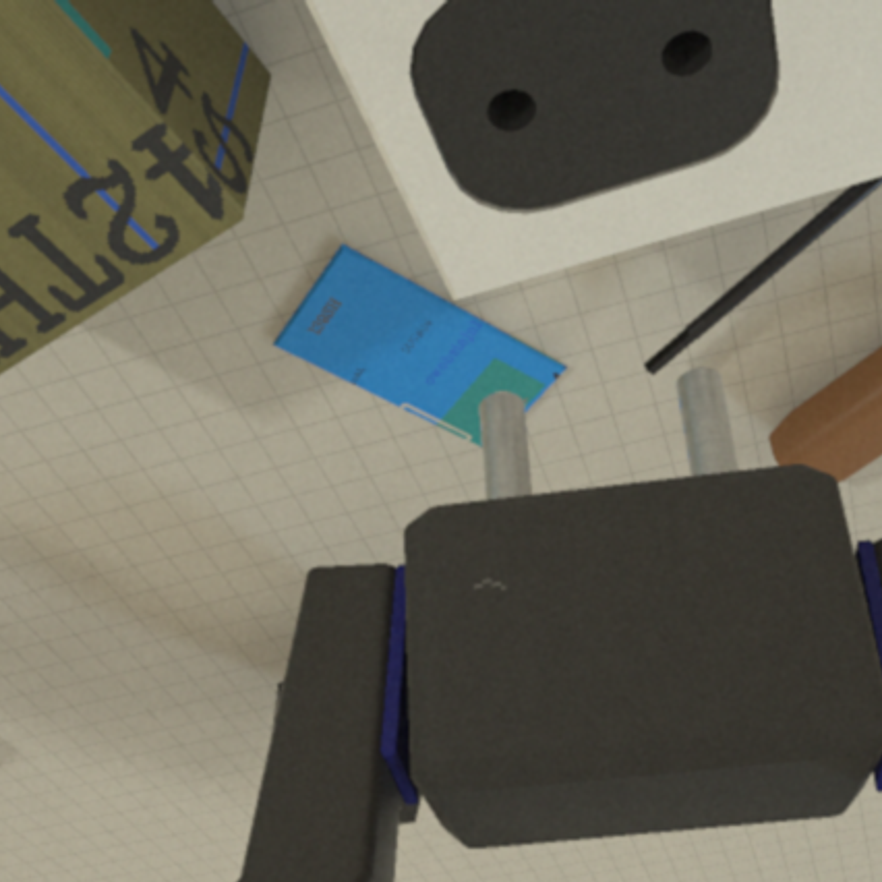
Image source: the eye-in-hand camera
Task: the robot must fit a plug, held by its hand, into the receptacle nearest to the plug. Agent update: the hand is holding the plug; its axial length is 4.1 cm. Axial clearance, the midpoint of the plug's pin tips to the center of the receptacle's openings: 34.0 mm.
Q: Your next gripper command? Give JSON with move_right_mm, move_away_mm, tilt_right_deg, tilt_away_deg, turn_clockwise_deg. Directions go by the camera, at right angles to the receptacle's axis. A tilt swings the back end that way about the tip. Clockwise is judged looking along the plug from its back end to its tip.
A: {"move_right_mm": 5.5, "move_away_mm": -7.9, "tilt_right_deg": 2, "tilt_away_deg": -4, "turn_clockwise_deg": -10}
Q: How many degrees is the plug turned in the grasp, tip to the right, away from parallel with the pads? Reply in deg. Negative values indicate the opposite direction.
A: -4
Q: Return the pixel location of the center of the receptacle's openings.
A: (597, 82)
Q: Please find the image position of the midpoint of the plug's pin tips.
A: (599, 389)
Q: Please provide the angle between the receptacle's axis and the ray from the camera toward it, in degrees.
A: 38
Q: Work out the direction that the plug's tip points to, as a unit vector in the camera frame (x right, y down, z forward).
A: [-0.06, -0.88, 0.46]
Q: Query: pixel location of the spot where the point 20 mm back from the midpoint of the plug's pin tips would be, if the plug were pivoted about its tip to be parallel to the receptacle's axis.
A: (628, 566)
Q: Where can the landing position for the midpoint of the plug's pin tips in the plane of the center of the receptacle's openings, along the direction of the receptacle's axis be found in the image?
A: (559, 154)
